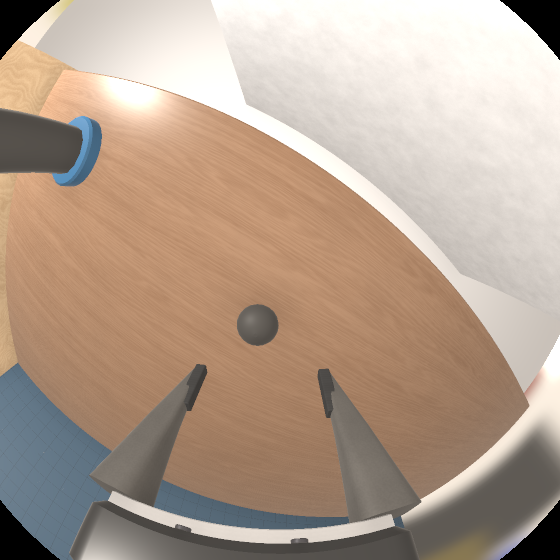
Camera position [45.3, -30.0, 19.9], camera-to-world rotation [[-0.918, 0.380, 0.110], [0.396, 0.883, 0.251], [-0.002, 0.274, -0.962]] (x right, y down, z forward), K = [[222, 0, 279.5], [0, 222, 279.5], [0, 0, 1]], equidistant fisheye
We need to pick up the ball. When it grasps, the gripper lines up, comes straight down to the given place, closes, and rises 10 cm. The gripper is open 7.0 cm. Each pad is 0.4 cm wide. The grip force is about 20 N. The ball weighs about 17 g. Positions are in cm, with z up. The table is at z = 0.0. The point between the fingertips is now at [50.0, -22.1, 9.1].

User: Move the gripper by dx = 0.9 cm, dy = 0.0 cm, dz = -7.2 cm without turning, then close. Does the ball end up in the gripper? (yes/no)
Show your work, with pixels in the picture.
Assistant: Open fingertips: [221, 323] and [297, 325]
Their height above the table: 1.9 cm
Way in: clear.
The fingers overlap it by 1.9 cm from their tips.
Width at the pads: 3.7 cm
Once gripped, the pads press on it head-on.
Weight: about 17 g
Center of mass: [257, 324], 0.1 cm horizontally from the middle of where it's gripped
The pads can hold that.
Answer: yes

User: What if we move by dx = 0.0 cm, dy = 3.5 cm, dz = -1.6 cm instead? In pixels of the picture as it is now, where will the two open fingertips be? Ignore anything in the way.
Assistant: [237, 389] and [329, 390]

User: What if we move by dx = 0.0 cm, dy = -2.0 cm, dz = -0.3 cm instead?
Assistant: [191, 341] and [306, 346]
